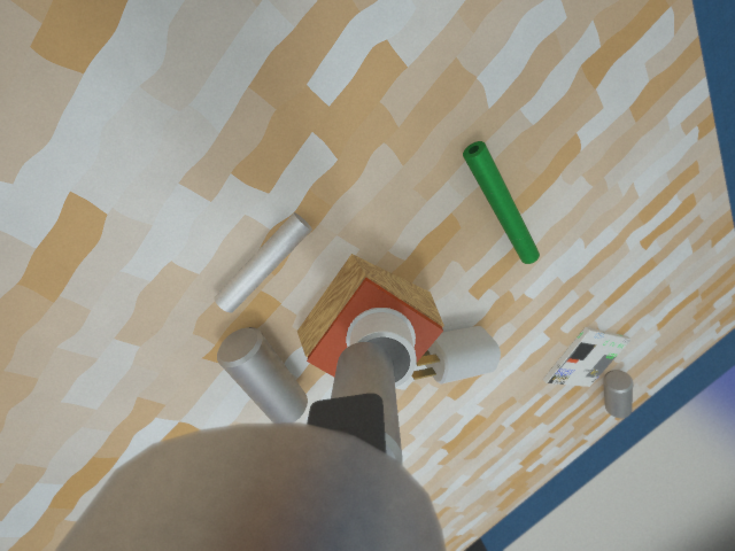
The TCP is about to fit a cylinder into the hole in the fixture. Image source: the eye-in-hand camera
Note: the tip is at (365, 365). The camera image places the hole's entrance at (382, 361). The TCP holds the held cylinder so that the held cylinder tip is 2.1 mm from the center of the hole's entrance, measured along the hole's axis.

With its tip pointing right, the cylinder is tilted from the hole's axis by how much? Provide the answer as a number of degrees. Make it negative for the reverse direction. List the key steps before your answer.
Tip at (365, 365)
20 mm back along its center line: (364, 387)
If it were straight, that would be at (364, 391)
The difference has a component of 0.7 px left
At about 2.34 px/mm, that's 0.7 / 2.34 = 0.3 mm
Its back end leans asin(0.3 / 20) = 1° that way, so its tip points right
=> 1

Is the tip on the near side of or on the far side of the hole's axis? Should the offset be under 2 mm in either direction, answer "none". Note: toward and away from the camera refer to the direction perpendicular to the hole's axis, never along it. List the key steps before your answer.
Tip at (365, 365), hole at (382, 361)
Gap along the axis ≈ 2.1 mm
Pushed straight in, it lands at (365, 363)
Its miss has a component of 1.0 px to the far side
Scale that way ≈ 1.81 px/mm
Offset = 1.0 / 1.81 = 0.6 mm
=> none
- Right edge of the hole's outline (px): (410, 361)
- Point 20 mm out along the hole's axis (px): (384, 386)
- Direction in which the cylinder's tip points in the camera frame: [0.02, -0.25, 0.97]
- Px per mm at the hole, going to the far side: 1.8
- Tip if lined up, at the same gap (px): (382, 364)
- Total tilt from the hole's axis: 5°
